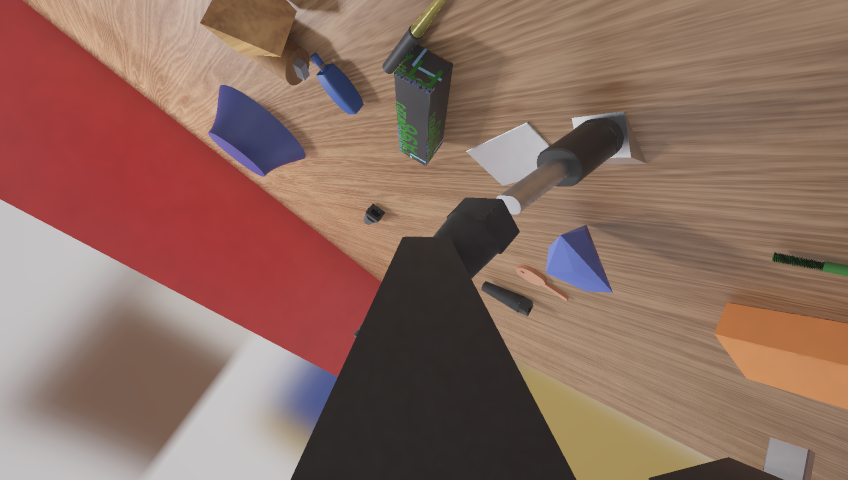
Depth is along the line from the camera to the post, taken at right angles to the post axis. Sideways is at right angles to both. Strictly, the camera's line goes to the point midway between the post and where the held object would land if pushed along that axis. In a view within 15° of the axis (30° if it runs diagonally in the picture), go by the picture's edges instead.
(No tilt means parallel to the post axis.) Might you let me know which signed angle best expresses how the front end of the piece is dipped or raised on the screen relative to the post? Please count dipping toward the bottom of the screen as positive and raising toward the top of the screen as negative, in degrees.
-10°
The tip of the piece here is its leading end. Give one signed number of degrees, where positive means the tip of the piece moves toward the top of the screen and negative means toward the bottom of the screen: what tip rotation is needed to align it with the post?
-10
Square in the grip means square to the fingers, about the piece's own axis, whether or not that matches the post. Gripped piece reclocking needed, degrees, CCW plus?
-33°
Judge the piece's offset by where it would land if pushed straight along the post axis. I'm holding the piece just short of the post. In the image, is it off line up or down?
up
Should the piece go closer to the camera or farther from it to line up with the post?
Farther
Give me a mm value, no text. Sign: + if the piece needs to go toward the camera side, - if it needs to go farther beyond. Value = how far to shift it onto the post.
-1.4
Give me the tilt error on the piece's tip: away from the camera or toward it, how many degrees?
Toward the camera, 6°
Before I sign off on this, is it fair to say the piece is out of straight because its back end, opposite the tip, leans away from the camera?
Yes
